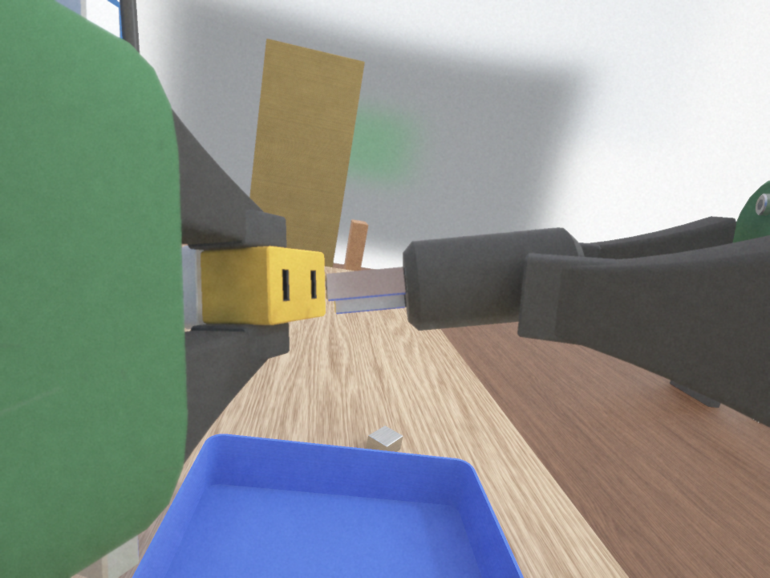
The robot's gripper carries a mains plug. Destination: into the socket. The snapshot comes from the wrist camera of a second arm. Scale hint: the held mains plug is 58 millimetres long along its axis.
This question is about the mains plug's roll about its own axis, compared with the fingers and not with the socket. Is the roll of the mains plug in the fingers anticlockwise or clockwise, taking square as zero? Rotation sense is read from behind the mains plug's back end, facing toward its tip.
Clockwise

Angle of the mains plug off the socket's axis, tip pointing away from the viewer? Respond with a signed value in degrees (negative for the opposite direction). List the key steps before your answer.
If it were straight, the mains plug would be seen about 61° from end-on
It's seen about 82° from end-on
Its back end leans 82 - 61 = 21° away from the viewer, so its tip points toward the viewer
Answer: -21

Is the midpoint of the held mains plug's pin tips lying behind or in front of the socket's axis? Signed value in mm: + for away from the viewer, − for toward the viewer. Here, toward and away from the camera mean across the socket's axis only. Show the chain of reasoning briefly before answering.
Tip at [330, 295], socket at [300, 284]
Gap along the axis ≈ 8.1 mm
Pushed straight in, it lands at [302, 295]
Its miss has a component of 1.7 px away from the viewer
Scale that way ≈ 2.16 px/mm
Offset = 1.7 / 2.16 = 0.8 mm
Answer: +0.8

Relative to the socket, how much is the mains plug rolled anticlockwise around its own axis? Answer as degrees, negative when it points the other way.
-17

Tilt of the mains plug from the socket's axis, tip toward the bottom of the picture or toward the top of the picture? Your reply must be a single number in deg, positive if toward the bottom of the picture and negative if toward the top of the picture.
+4
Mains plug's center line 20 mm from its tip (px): [410, 287]
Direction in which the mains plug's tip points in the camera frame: [-1.00, 0.09, 0.02]
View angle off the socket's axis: 57°
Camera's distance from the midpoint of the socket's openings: 10.9 cm
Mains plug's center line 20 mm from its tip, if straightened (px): [407, 294]
